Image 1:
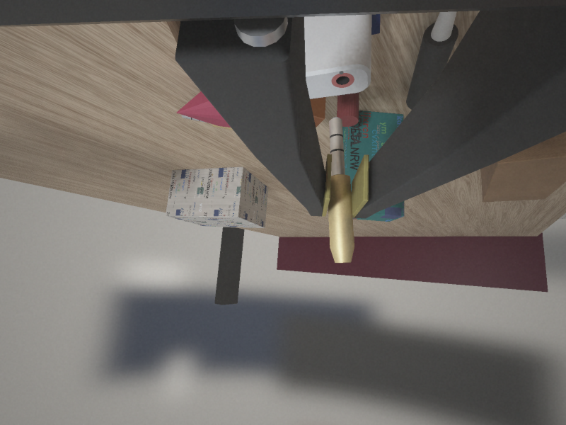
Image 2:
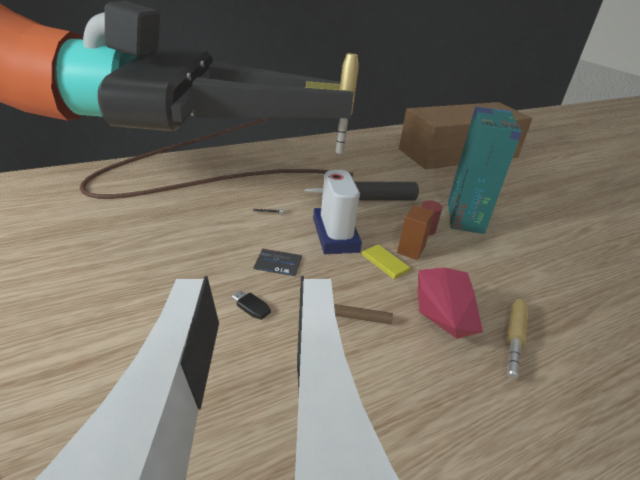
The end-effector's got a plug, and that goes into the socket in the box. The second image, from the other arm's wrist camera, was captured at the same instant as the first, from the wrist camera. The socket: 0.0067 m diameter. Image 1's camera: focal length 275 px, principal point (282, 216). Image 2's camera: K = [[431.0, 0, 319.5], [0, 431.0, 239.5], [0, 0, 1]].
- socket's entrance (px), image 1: (342, 80)
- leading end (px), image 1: (335, 119)
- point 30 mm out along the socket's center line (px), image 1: (340, 135)
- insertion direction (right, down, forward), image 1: [0.07, -0.98, 0.17]
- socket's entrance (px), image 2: (336, 176)
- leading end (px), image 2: (339, 153)
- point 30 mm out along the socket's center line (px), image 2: (340, 141)
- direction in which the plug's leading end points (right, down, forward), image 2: [-0.10, 0.86, 0.50]
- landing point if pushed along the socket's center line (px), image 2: (336, 178)
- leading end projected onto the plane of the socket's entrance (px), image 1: (336, 80)

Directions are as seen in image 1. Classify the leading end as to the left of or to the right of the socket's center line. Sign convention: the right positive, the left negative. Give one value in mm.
-2.9

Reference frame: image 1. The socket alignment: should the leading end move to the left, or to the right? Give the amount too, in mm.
right, 2.9 mm

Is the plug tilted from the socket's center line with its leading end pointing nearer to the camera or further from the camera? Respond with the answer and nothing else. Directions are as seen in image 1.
nearer

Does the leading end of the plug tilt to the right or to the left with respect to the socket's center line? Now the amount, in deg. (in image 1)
left, 5 degrees

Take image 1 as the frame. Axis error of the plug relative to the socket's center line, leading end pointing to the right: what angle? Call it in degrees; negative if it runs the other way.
-5
